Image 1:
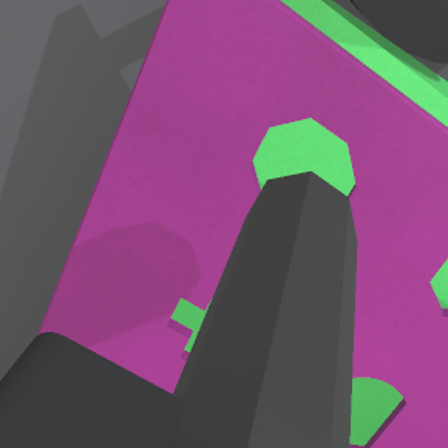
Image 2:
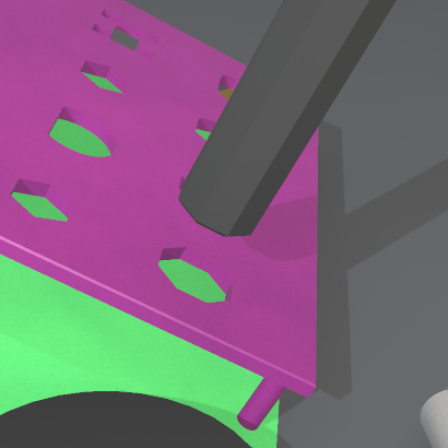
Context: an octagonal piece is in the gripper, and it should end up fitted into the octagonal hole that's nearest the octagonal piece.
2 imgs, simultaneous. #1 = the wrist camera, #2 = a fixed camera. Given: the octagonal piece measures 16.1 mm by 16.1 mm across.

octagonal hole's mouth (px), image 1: (303, 176)
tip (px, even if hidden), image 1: (302, 227)
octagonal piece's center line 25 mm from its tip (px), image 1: (287, 295)
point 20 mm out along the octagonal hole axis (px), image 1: (291, 218)
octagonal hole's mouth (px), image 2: (196, 274)
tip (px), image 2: (214, 212)
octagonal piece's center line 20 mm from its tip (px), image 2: (262, 131)
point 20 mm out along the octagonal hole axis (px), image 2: (242, 197)
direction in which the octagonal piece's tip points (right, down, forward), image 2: [-0.44, 0.70, 0.56]
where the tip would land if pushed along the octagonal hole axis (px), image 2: (186, 261)
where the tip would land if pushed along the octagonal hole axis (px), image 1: (308, 200)
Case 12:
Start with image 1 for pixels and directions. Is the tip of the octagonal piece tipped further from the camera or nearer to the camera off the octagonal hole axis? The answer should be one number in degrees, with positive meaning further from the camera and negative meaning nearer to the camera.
1
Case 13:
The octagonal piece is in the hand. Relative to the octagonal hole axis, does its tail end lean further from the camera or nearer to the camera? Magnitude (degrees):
nearer, 1°
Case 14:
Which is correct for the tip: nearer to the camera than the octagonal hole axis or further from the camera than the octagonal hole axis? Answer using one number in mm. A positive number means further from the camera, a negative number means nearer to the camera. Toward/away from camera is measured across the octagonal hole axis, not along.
3
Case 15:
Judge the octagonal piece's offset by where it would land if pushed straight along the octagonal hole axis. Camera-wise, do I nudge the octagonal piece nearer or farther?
nearer
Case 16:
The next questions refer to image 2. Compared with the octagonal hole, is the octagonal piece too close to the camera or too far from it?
Too far
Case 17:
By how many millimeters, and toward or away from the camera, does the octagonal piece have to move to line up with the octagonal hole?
2 mm toward the camera.
